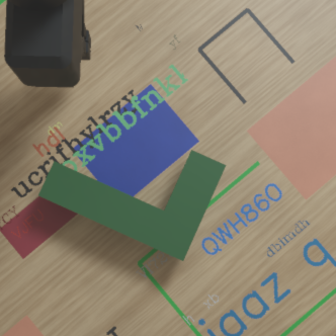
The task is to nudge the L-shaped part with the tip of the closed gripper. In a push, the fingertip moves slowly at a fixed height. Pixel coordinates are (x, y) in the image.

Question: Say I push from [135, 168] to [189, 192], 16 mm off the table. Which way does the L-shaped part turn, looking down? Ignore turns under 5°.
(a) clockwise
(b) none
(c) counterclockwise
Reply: a
